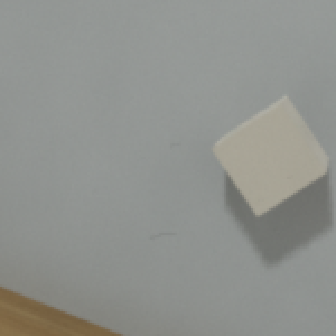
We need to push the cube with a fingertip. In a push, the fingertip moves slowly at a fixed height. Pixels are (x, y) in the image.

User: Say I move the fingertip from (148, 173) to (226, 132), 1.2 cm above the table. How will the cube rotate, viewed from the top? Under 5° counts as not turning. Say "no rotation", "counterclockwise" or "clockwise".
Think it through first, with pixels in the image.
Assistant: In the image, it goes mostly right.
The center of mass is at (272, 154).
The push's line passes above the center of mass.
Pushing right, above the center of mass, turns it clockwise.
Answer: clockwise
